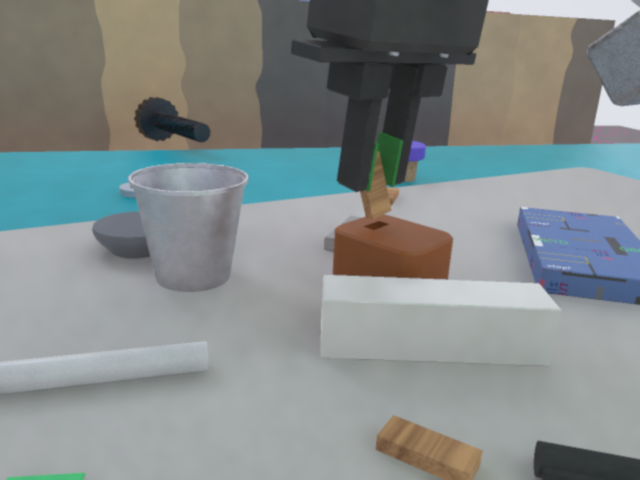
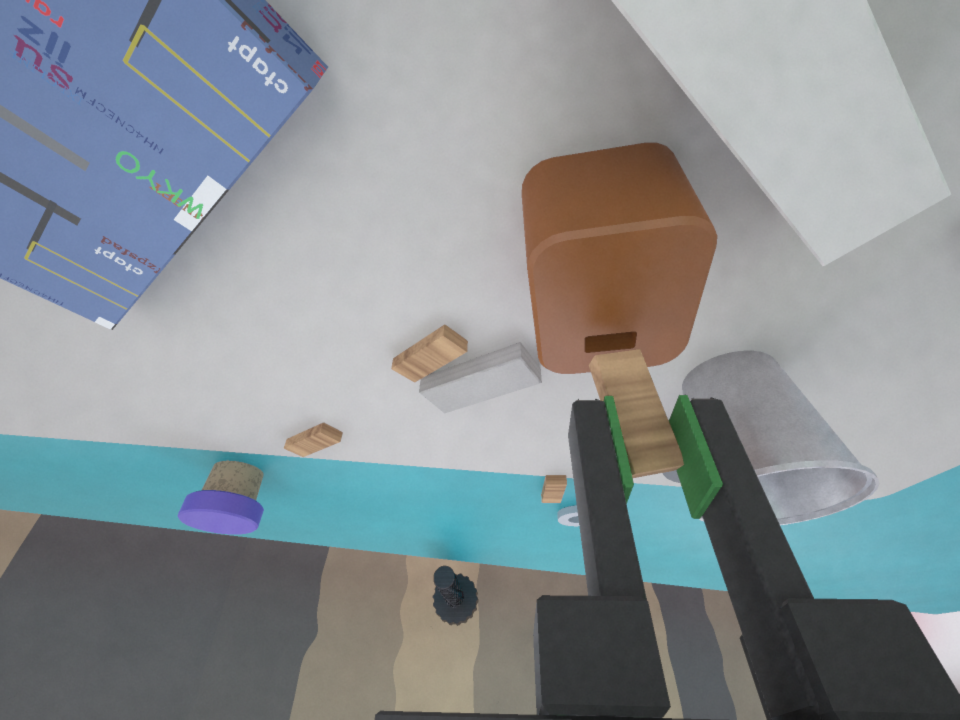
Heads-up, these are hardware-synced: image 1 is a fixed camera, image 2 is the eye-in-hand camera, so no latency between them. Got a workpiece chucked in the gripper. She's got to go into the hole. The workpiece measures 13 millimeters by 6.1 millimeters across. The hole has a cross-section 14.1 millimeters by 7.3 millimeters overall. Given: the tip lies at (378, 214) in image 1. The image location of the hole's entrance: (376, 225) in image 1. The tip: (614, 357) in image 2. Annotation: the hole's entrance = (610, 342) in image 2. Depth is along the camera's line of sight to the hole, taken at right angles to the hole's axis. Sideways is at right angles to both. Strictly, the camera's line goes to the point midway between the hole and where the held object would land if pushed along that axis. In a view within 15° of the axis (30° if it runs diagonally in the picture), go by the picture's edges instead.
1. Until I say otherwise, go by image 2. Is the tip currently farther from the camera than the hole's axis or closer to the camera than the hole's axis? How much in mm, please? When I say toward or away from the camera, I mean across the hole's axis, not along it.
Closer, 0.9 mm

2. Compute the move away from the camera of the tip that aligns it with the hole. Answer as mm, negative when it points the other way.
0.9

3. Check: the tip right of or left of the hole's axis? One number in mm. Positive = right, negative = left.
0.2

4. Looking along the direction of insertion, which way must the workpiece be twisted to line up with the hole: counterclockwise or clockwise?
counterclockwise

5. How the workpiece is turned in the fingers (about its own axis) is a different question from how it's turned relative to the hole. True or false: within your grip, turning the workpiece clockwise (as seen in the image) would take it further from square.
True

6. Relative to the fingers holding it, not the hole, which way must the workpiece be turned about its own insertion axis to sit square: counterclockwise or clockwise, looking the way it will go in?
Counterclockwise

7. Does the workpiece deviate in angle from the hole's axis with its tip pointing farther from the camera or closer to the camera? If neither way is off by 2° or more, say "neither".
Closer

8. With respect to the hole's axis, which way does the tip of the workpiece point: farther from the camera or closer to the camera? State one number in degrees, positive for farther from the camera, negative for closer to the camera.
-14.8

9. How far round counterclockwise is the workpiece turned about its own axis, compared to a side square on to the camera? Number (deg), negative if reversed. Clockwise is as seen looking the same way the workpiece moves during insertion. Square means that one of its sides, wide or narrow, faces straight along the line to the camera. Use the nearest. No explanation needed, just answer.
-27.0

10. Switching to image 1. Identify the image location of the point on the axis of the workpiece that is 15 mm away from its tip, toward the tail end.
(372, 186)

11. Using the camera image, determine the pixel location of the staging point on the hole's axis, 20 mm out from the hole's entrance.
(379, 187)

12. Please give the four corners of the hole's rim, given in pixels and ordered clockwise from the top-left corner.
(362, 226), (379, 220), (390, 224), (373, 230)

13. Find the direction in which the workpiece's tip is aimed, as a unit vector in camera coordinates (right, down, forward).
[0.23, 0.92, 0.30]

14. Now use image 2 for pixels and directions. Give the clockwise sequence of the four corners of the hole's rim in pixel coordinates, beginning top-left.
(584, 336), (637, 330), (635, 348), (584, 353)

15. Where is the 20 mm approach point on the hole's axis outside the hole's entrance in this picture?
(623, 402)

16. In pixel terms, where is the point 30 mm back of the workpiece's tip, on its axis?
(654, 467)

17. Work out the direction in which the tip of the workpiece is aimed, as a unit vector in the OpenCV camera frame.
[-0.19, -0.87, 0.45]

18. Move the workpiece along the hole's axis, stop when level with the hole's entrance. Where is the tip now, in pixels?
(610, 340)

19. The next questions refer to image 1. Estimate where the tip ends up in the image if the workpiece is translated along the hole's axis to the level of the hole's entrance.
(377, 225)

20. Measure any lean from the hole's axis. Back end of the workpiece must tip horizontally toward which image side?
Right

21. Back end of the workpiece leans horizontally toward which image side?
Left
